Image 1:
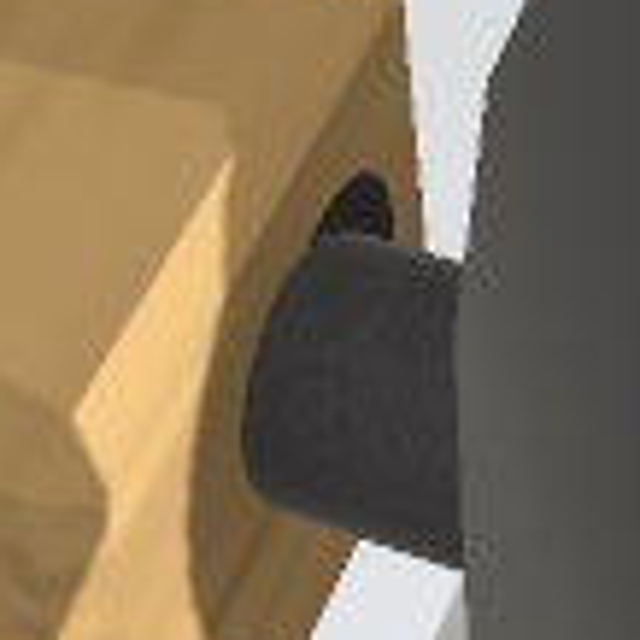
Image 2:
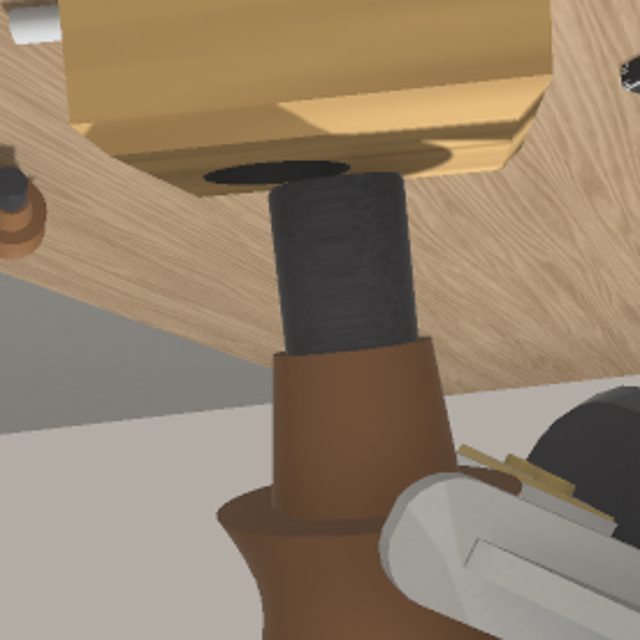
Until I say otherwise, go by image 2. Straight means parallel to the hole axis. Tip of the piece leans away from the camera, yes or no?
No
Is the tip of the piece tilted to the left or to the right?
The tip is tilted to the left.
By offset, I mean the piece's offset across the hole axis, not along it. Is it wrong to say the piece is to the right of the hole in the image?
No
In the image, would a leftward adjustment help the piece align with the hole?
Yes
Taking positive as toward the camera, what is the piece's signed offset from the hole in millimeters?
-2 mm
